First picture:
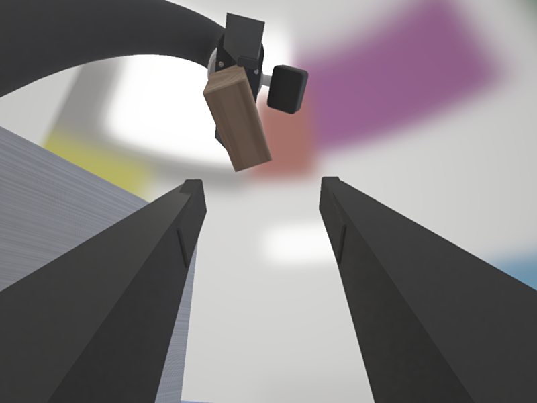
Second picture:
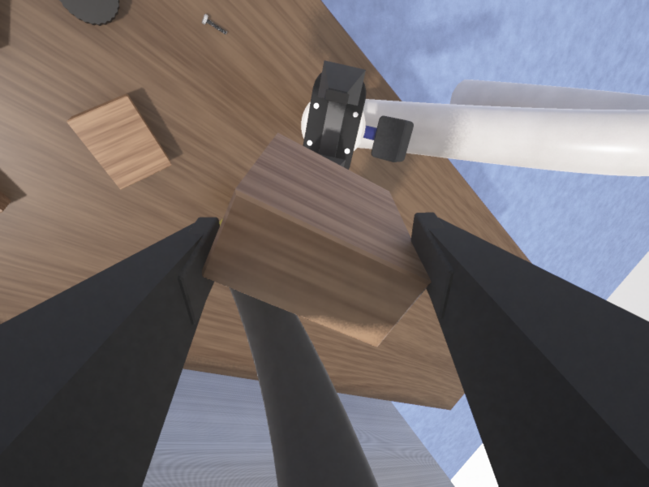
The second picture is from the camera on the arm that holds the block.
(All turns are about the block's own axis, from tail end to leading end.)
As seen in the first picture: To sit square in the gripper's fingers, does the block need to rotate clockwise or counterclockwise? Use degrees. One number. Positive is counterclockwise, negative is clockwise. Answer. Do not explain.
-28.4

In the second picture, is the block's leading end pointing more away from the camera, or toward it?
Away

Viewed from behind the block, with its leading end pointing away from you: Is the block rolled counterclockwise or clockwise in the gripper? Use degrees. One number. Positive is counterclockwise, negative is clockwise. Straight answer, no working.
-28.4
